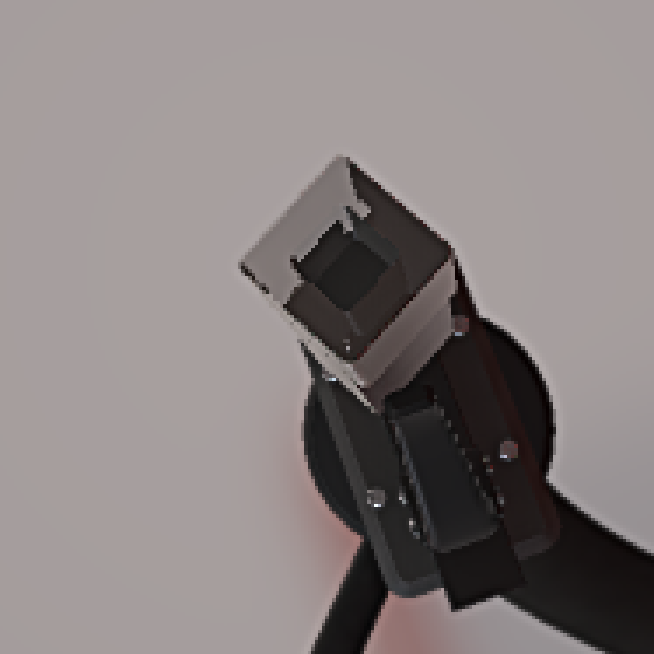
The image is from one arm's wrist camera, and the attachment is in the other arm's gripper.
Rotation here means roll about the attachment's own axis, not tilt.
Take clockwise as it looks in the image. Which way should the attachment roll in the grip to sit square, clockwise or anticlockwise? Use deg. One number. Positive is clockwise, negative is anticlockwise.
28

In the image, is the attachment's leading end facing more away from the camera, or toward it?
toward

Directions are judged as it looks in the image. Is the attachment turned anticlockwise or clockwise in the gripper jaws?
anticlockwise

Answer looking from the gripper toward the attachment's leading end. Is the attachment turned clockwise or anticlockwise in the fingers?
clockwise
